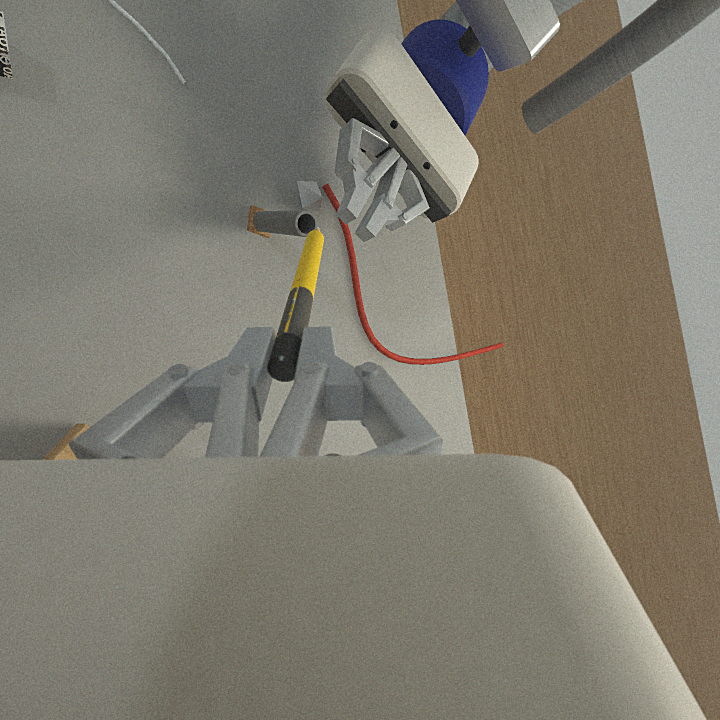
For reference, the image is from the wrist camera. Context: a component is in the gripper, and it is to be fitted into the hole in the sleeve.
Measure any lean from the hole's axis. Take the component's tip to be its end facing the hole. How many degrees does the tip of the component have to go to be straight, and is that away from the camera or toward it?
30.0°, toward the camera
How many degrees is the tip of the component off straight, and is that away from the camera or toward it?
30.0°, away from the camera
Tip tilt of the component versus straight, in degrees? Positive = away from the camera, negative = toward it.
+30.0°
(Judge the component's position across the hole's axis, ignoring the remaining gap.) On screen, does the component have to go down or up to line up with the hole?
Up
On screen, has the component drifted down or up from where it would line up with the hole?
Down
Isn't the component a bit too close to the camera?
No
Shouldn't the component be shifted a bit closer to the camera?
Yes
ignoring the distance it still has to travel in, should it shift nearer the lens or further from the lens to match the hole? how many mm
nearer the lens, 6 mm
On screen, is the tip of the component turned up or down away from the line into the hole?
up
